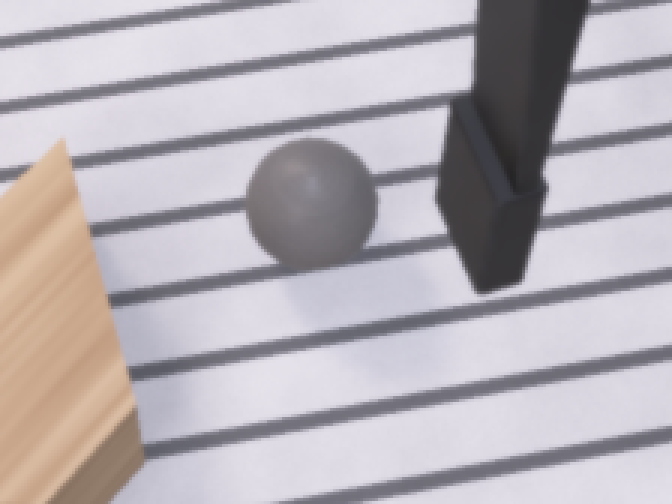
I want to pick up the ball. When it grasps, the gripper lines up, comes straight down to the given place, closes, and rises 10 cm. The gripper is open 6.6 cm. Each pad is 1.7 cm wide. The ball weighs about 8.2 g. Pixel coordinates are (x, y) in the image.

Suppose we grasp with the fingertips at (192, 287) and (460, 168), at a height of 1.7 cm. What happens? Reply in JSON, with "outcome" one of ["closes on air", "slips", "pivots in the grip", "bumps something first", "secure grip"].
{"outcome": "secure grip"}
